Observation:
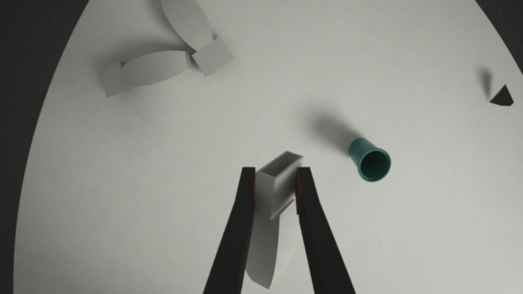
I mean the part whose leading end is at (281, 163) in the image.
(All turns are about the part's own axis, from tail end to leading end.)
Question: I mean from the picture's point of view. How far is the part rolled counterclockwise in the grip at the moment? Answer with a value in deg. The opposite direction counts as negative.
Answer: -32.0
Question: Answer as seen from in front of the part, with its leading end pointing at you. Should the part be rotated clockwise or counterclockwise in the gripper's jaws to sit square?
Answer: counterclockwise
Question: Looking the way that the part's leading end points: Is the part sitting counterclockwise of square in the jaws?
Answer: yes
